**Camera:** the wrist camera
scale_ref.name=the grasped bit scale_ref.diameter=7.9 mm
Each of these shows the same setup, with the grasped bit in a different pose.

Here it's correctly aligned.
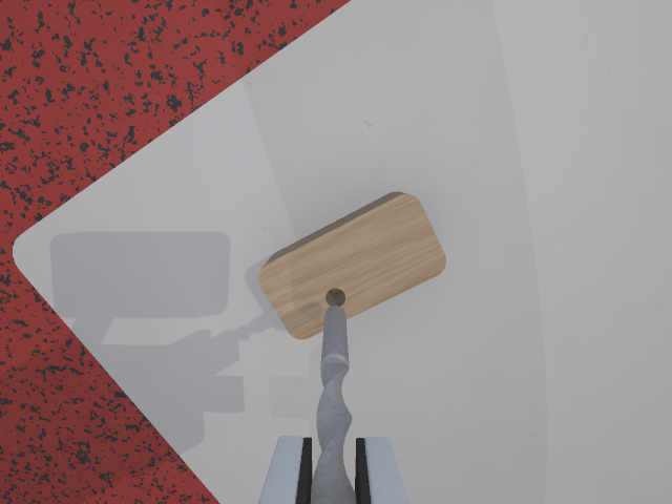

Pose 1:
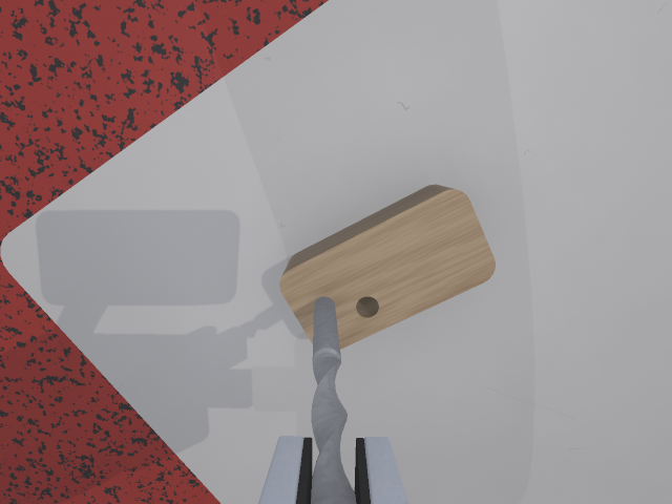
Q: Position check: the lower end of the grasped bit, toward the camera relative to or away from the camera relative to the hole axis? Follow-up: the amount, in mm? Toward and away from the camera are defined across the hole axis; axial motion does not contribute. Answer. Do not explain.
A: 1.9 mm toward
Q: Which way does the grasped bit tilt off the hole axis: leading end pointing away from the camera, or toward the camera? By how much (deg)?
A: 1° toward

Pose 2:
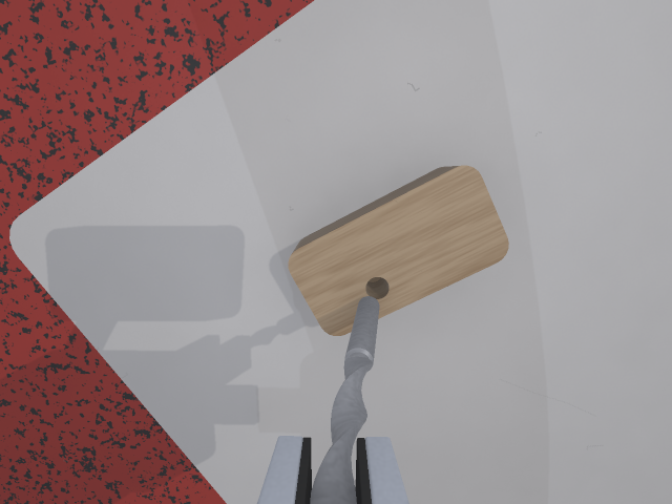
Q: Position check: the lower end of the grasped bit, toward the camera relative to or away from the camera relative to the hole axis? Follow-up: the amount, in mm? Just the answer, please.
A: 5.5 mm away
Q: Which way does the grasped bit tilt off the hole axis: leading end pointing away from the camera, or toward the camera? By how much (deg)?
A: 1° toward

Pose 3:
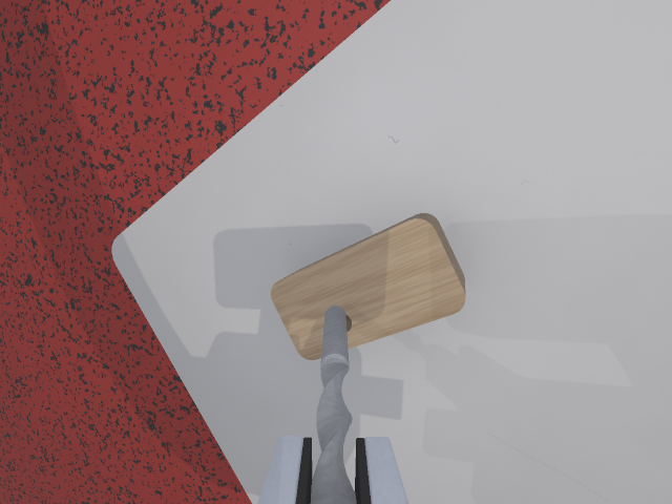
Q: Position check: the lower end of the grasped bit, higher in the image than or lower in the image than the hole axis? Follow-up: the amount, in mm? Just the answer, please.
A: 7.5 mm higher
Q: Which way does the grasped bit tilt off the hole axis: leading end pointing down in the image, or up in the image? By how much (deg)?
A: 1° up

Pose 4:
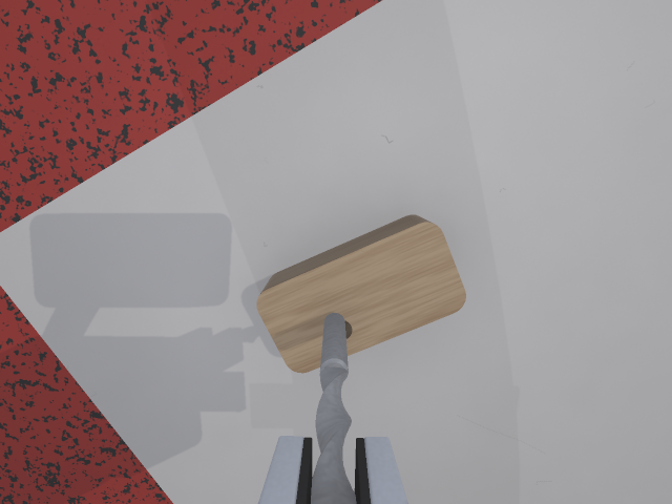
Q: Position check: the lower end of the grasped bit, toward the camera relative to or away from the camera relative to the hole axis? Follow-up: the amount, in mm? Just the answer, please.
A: 4.3 mm toward
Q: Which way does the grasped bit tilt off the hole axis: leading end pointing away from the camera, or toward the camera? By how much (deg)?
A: 2° away

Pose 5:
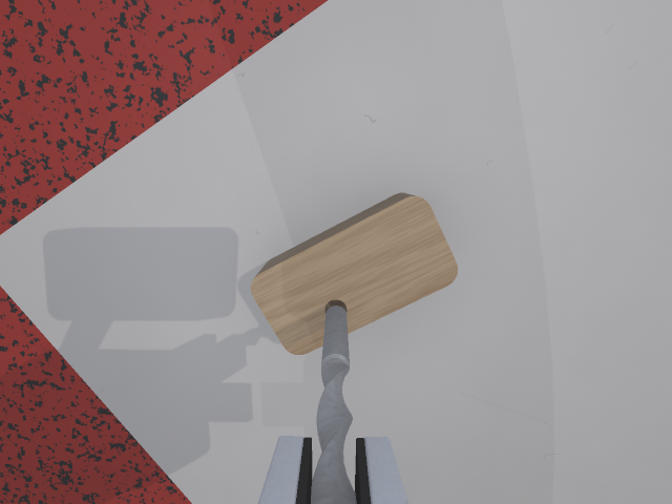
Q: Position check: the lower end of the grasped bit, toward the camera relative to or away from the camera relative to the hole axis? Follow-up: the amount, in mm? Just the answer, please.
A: 0.1 mm away
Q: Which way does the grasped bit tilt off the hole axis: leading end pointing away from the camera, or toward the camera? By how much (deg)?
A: 0°

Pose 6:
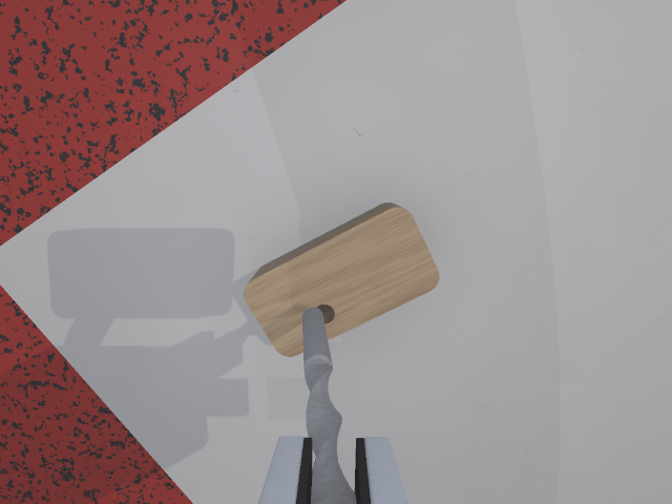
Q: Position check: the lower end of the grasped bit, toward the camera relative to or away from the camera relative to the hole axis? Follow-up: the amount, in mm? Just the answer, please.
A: 3.5 mm toward
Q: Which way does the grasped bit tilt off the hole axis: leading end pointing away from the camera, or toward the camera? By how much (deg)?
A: 1° away

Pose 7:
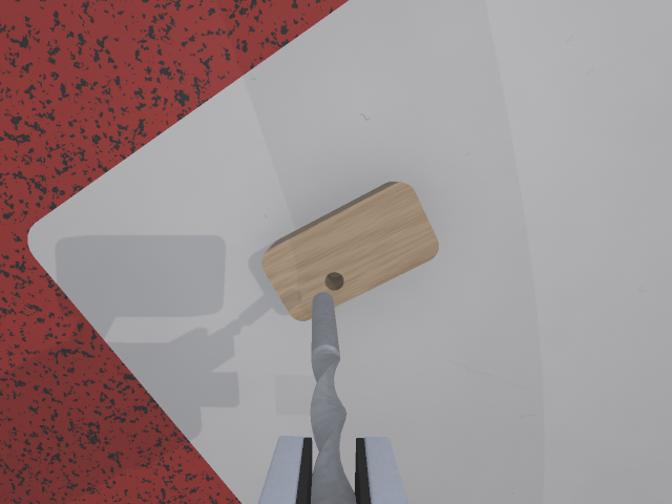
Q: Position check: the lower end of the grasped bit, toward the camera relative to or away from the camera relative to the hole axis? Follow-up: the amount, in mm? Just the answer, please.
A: 1.0 mm toward
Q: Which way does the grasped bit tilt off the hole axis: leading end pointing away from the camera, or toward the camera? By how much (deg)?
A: 4° toward
